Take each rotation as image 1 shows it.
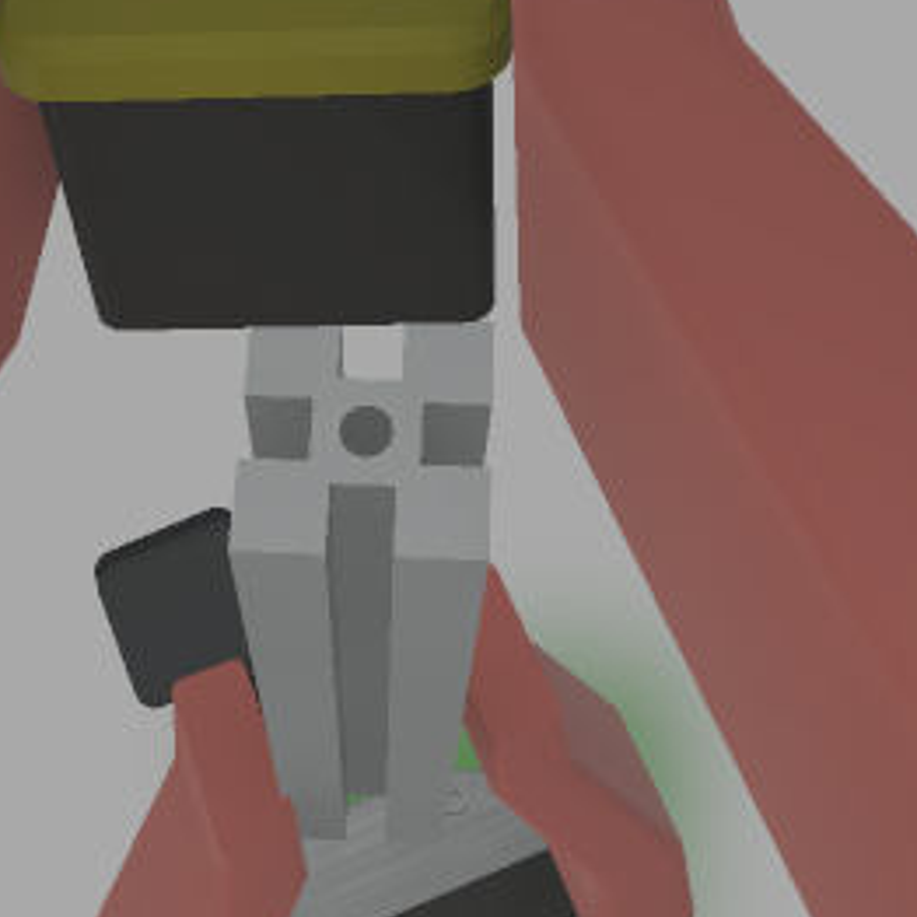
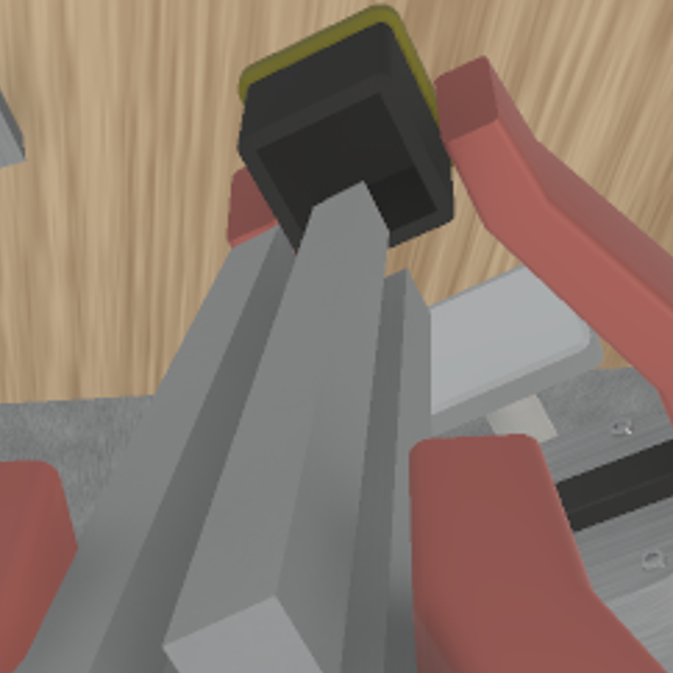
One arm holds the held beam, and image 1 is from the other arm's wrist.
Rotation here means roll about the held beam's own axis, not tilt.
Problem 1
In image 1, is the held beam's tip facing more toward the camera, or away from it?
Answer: Toward
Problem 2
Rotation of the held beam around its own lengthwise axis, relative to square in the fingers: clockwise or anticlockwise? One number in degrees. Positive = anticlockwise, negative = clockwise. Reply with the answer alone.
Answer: -23
